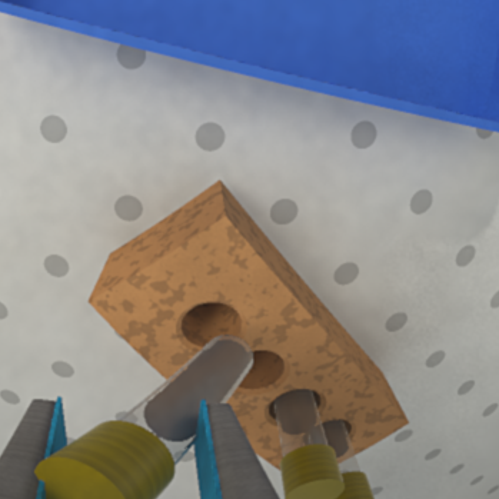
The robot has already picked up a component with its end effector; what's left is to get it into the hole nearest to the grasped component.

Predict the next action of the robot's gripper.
Tilt the component's back end 18.7° to the right and 18.4° further from the camera, pivoting on its tip. Move the component 4.0 mm to the left. Then guide it straight in.
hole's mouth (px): (211, 328)
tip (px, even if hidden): (229, 355)
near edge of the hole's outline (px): (210, 304)
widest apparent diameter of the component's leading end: 44 px
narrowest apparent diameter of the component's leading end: 38 px
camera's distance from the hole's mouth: 12.3 cm
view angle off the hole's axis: 36.2°
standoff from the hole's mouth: 11.8 mm
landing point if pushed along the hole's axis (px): (227, 328)
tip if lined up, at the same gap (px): (212, 356)
